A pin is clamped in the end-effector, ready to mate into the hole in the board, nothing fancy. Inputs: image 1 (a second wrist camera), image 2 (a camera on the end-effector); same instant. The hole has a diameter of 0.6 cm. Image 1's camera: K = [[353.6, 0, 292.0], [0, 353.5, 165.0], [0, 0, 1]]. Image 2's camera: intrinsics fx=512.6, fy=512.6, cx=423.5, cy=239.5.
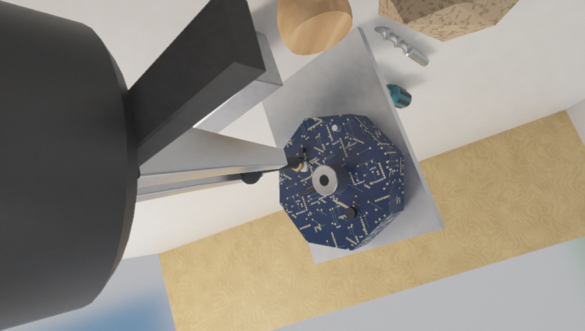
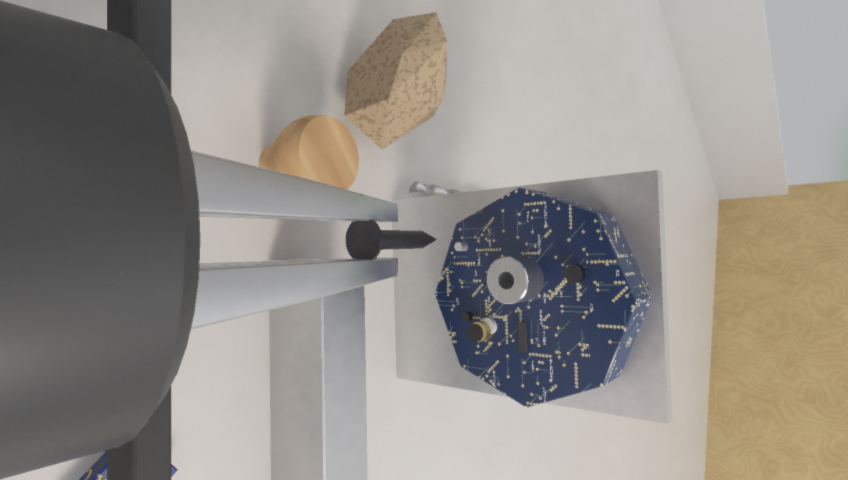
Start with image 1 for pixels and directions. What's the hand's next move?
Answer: Swing the pin's tail end 4 deg toward the top of the picture, pivoting on its tip. Move the pin 10 mm toward the bottom of the picture and 11 mm to the far side. Then push it straight in.
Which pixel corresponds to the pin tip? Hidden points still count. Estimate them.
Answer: x=303, y=160
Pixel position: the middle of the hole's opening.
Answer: x=324, y=180
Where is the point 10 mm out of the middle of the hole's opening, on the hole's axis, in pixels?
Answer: x=312, y=181
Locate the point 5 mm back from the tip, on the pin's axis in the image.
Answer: x=296, y=161
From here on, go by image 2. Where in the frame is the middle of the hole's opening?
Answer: x=506, y=280
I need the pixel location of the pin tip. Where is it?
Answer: x=435, y=239
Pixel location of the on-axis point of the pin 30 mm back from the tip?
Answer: x=368, y=239
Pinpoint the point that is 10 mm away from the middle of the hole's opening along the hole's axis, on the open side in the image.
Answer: x=490, y=282
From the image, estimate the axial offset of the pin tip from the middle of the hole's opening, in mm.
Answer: 30 mm
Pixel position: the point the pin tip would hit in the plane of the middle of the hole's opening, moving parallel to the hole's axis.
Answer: x=488, y=239
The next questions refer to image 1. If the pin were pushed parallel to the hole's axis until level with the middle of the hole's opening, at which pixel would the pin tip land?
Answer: x=341, y=158
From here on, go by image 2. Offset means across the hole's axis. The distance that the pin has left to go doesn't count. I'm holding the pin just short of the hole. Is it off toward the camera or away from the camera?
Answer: It's off away from the camera.
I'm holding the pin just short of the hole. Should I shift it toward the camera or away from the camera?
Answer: I should shift it toward the camera.
